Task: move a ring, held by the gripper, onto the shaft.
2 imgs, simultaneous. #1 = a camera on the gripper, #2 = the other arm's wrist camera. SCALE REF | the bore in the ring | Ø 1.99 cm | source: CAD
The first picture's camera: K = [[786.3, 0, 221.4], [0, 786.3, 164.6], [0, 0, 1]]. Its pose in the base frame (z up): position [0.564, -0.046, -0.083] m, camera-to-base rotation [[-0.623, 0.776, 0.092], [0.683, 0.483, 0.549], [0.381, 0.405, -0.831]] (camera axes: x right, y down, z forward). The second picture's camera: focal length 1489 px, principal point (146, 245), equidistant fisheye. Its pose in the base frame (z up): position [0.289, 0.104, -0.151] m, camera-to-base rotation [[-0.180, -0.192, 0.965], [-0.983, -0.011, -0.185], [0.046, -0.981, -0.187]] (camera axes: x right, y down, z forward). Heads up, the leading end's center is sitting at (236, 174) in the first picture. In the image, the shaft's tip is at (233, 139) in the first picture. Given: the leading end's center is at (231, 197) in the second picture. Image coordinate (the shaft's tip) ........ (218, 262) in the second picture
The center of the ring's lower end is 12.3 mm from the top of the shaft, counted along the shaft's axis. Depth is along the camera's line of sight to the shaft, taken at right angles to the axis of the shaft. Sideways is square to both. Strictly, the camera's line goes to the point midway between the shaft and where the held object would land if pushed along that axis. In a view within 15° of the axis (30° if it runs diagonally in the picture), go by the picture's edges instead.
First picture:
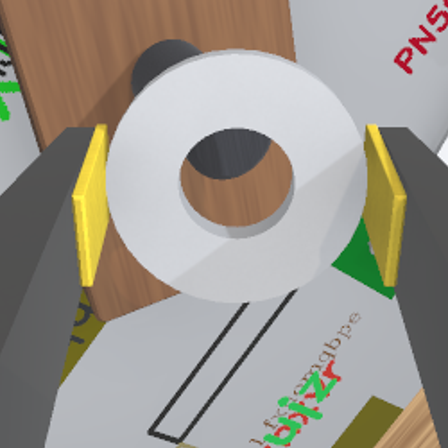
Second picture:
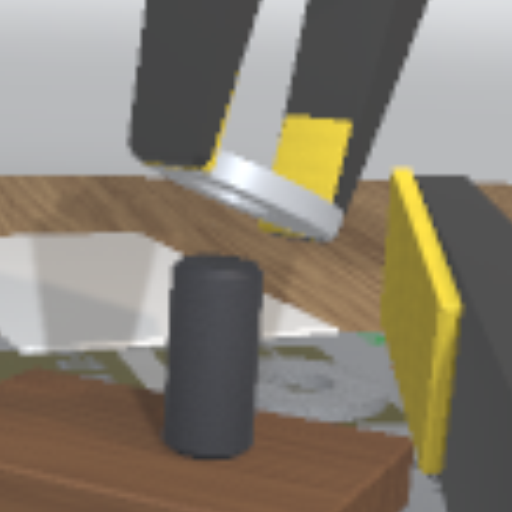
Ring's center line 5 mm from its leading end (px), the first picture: (236, 183)
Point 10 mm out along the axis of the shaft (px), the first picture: (255, 160)
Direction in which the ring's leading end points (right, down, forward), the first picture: [0.00, -0.29, 0.96]
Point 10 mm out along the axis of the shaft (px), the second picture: (221, 212)
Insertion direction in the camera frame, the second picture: [-0.05, 0.98, 0.19]
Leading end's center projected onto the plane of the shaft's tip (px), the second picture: (227, 258)
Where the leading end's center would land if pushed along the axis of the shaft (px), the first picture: (210, 147)
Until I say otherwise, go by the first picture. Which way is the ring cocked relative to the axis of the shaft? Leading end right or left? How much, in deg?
10.8° right
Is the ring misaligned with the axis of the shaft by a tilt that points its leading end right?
Yes
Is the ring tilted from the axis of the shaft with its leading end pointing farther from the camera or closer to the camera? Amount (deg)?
21.6° farther
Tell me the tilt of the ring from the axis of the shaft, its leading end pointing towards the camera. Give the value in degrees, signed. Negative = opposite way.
-21.6
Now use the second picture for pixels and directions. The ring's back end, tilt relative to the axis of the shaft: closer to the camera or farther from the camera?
Farther
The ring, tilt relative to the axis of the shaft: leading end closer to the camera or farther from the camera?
Closer
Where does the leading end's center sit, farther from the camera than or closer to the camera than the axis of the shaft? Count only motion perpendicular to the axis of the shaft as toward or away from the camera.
Farther
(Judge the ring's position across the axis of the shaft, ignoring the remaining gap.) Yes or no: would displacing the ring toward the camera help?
Yes
